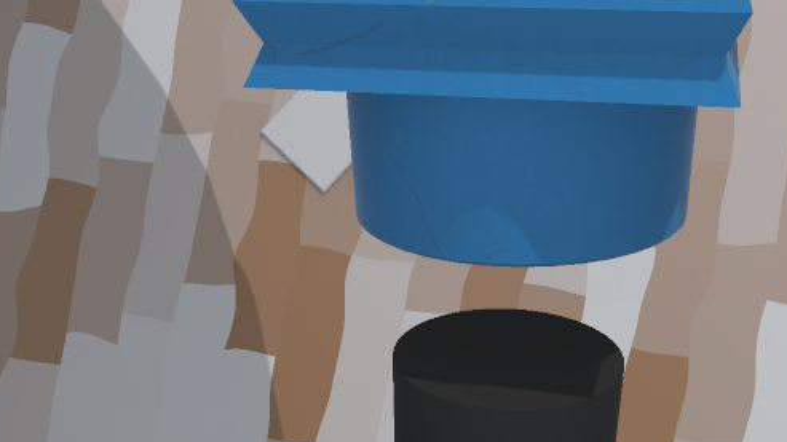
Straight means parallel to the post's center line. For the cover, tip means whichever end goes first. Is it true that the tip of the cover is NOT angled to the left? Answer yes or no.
yes
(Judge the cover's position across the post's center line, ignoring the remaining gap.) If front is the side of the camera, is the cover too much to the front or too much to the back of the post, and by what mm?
Too much to the back, 5.1 mm.
